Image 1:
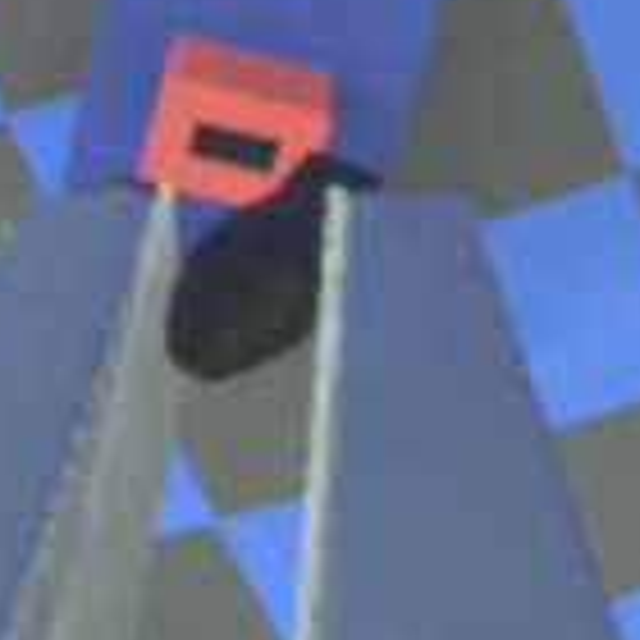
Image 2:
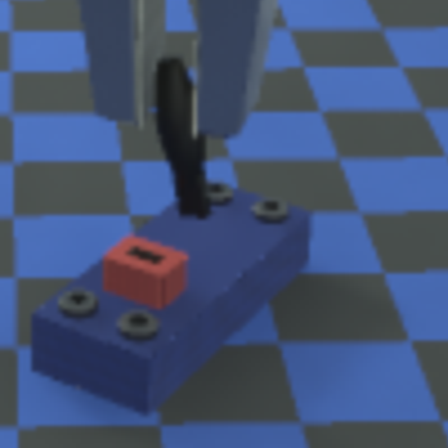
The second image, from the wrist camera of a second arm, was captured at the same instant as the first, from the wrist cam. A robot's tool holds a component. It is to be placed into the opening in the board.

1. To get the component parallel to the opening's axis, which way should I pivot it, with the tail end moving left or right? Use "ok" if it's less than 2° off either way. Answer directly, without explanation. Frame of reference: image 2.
Right
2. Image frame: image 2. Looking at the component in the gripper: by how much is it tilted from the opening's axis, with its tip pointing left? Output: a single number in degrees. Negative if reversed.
-12
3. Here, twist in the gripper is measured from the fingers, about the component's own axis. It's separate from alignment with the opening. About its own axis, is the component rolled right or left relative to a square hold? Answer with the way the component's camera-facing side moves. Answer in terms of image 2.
Left
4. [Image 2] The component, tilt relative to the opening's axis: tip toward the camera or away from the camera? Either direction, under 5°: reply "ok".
Toward
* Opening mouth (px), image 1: x=234, y=148
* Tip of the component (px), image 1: x=342, y=174
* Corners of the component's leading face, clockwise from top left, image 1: x=310, y=146, x=385, y=175, x=375, y=202, x=301, y=173
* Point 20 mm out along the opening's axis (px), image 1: x=205, y=313
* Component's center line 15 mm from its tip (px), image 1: x=269, y=269
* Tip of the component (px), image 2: x=195, y=216
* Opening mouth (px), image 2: x=145, y=255
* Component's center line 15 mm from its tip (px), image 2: x=180, y=126
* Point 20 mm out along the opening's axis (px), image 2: x=149, y=145
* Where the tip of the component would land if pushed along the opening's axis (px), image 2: x=193, y=256
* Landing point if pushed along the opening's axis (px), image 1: x=345, y=119
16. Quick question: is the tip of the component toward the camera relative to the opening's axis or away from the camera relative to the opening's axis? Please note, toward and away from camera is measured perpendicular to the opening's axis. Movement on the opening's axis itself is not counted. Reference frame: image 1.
Toward
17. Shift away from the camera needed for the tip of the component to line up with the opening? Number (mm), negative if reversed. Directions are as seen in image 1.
3
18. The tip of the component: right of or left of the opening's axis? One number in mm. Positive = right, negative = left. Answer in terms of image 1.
7
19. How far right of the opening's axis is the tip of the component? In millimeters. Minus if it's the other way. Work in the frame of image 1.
7
